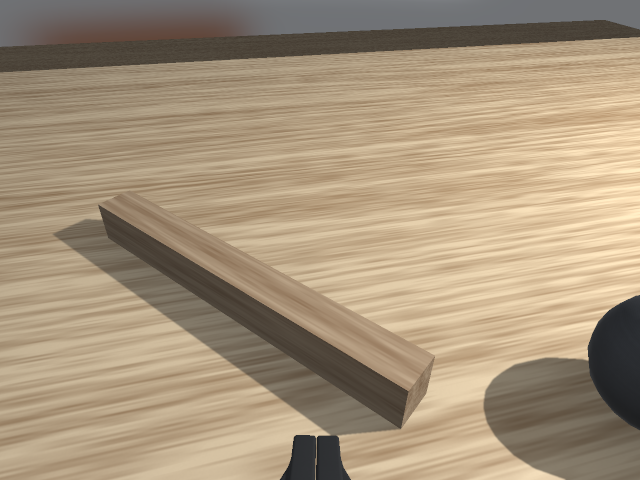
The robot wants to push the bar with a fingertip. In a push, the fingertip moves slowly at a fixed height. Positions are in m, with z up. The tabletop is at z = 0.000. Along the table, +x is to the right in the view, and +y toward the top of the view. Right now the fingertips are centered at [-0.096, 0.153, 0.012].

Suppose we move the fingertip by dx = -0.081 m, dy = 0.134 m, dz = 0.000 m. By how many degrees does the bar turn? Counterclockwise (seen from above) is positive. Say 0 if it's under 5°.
-8
